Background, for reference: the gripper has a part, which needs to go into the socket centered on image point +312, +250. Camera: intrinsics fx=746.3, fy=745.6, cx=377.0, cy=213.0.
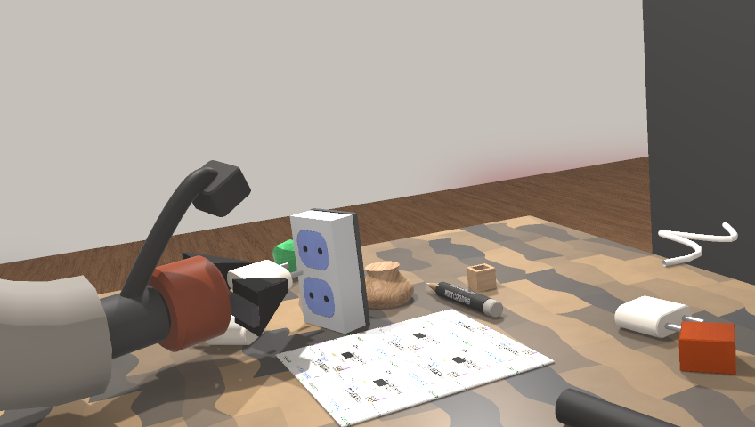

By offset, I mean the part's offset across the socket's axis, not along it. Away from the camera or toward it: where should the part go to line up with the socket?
Toward it
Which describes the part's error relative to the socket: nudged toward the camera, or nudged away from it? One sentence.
It's nudged away from the camera.
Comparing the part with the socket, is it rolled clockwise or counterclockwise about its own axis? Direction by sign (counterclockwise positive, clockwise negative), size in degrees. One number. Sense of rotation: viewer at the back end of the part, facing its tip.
-10
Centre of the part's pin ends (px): [294, 268]
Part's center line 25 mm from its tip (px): [268, 276]
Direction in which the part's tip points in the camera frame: [0.74, -0.21, 0.64]
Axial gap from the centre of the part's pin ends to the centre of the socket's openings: 7 mm
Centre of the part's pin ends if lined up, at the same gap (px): [305, 252]
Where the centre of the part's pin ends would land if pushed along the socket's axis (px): [302, 266]
